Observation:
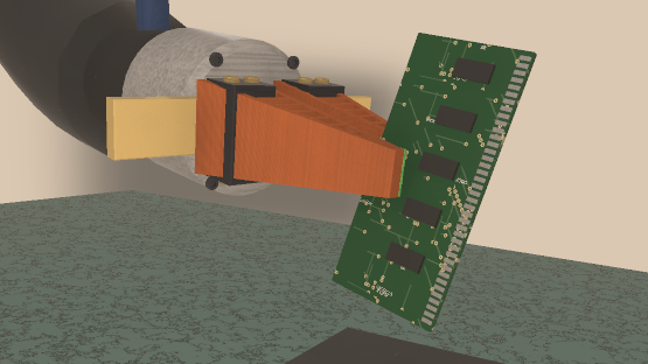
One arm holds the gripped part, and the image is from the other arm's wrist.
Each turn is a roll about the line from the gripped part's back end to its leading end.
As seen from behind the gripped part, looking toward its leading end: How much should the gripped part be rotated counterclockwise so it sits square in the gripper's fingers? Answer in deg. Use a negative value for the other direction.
-18

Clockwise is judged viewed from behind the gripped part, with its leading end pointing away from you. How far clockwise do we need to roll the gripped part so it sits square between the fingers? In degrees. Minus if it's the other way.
18
